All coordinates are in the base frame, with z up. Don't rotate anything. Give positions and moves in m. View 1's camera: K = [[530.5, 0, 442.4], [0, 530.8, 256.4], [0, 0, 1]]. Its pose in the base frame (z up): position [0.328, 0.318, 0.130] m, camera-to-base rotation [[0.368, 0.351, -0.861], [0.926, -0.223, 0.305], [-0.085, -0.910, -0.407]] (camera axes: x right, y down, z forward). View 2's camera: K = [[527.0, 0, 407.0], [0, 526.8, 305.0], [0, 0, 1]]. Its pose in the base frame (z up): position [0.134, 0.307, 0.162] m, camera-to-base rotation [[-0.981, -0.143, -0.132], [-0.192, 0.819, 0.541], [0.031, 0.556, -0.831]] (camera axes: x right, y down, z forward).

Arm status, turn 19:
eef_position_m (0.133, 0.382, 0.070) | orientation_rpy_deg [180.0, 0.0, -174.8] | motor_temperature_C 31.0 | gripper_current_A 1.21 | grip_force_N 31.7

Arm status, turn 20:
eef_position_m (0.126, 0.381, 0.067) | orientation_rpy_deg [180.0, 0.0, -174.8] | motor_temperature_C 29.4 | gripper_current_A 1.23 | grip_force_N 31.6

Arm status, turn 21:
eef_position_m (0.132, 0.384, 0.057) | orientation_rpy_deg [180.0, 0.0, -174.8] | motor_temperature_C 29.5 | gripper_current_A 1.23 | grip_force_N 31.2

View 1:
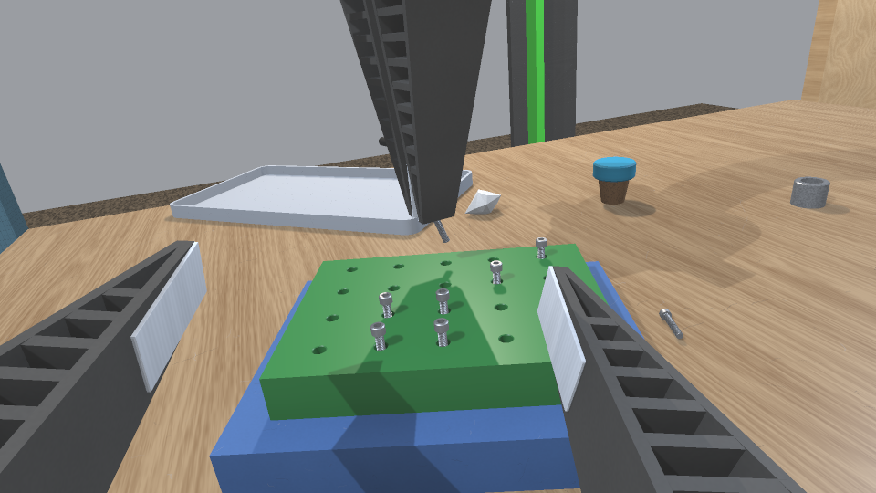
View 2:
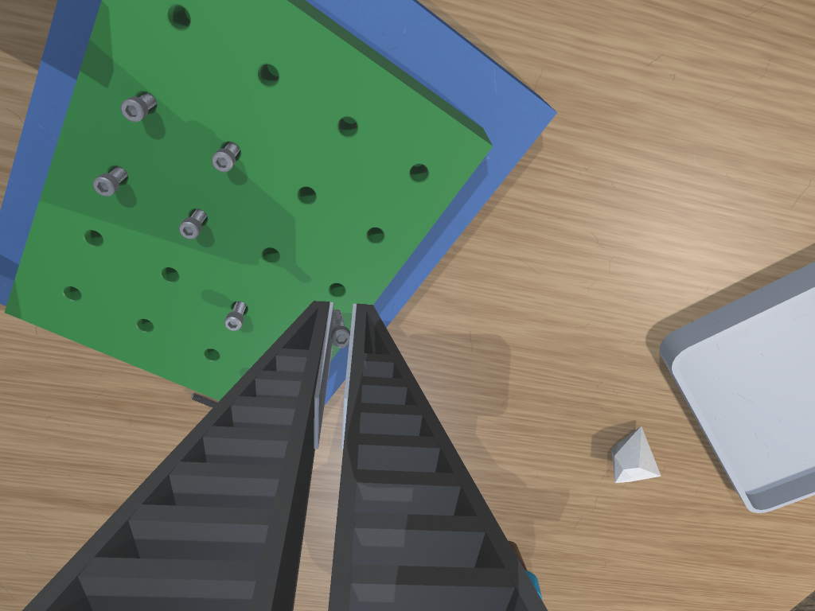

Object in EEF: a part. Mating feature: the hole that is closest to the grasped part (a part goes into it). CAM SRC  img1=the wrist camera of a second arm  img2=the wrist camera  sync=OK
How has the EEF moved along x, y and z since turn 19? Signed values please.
(-0.001, 0.002, -0.013)
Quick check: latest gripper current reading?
1.23 A
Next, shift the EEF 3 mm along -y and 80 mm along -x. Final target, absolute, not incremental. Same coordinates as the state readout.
(0.052, 0.381, 0.057)
